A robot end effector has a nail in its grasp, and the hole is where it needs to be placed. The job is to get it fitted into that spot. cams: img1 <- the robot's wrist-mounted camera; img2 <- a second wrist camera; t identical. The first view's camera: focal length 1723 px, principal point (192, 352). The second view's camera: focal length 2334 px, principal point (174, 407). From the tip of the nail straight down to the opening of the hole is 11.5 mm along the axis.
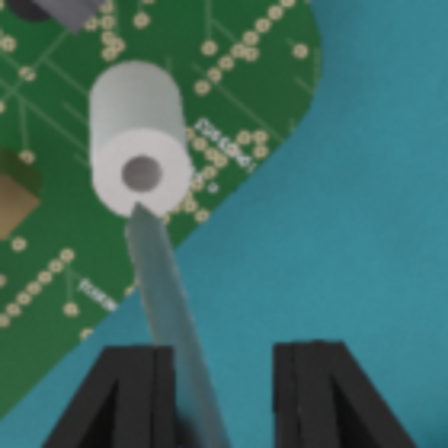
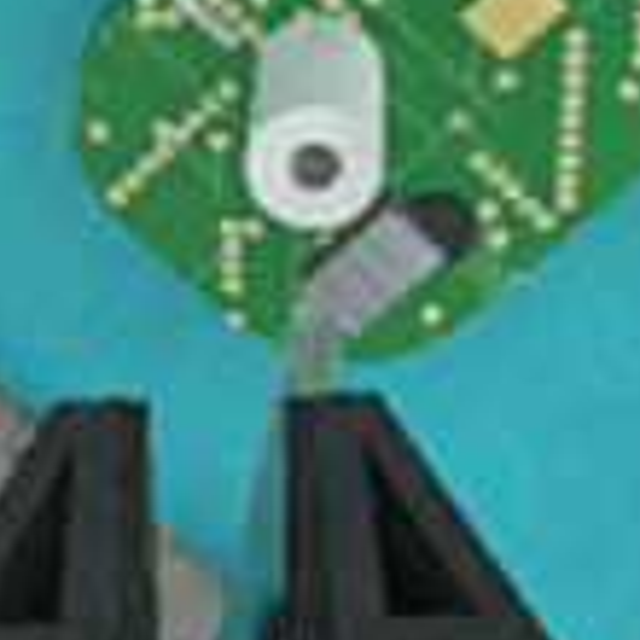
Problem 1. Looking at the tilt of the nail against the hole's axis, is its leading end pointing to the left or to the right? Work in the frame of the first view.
Left
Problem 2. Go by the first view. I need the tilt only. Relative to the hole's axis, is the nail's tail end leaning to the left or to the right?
Right
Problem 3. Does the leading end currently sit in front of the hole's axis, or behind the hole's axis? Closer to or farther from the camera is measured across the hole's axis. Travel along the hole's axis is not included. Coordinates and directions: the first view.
In front
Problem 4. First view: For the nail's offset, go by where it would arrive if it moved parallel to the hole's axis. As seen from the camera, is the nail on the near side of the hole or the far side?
near
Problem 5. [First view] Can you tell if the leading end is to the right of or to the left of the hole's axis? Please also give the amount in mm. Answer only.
1 mm left
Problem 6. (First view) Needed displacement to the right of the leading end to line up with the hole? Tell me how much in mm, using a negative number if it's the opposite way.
1
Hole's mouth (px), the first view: (142, 174)
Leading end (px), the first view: (137, 203)
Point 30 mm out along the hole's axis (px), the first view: (160, 360)
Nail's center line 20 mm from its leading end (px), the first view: (174, 334)
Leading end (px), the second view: (322, 298)
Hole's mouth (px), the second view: (314, 167)
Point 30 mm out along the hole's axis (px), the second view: (302, 419)
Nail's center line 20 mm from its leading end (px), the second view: (283, 481)
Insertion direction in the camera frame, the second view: [0.07, -0.52, 0.85]
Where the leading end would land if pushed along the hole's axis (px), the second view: (325, 211)
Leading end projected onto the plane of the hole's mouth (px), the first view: (131, 141)
